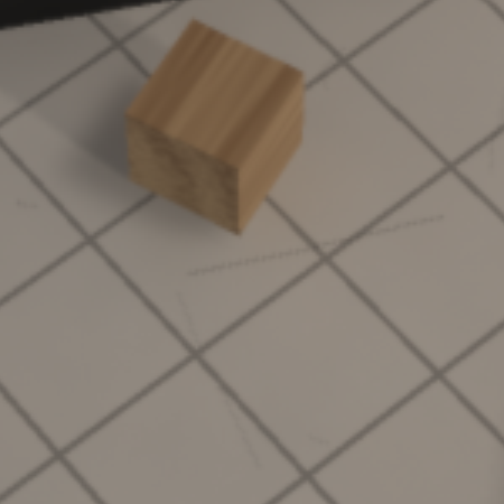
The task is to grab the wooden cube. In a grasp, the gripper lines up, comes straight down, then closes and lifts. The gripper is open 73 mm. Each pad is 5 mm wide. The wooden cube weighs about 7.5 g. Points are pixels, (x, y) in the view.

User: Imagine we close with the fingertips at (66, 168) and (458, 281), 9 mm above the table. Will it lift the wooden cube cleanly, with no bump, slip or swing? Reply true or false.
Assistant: false
